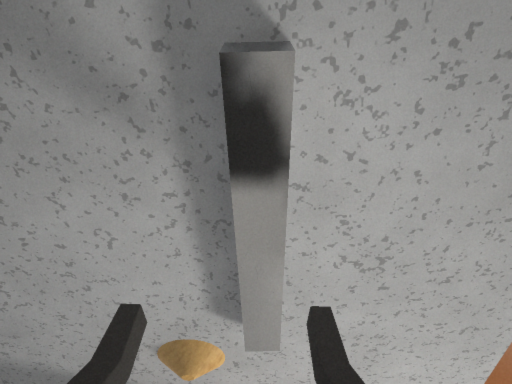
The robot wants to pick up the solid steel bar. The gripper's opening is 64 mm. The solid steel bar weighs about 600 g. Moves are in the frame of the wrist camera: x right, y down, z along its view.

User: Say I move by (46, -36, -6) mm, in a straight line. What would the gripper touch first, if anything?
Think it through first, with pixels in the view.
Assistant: Path of the gripper's tip: (226, 314) to (348, 225)
Height above the table: 50 mm to 34 mm
Nothing is in the way.
Answer: Nothing

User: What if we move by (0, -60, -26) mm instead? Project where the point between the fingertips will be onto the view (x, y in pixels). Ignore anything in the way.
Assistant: (217, 152)

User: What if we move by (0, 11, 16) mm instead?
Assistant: (230, 323)

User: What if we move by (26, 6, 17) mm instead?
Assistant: (288, 313)

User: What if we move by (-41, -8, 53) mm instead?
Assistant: (164, 261)

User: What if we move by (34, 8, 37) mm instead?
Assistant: (300, 299)

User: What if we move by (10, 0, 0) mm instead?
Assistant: (252, 314)

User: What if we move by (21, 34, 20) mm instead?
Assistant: (275, 370)
